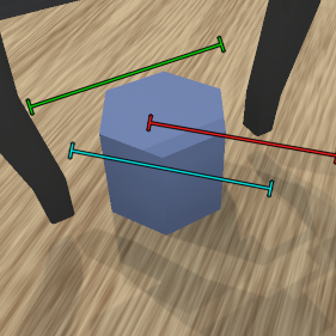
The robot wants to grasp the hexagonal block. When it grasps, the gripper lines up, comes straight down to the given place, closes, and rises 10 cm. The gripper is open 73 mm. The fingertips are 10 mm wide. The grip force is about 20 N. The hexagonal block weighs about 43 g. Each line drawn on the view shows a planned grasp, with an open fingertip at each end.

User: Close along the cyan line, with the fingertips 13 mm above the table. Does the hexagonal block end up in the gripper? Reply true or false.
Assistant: true
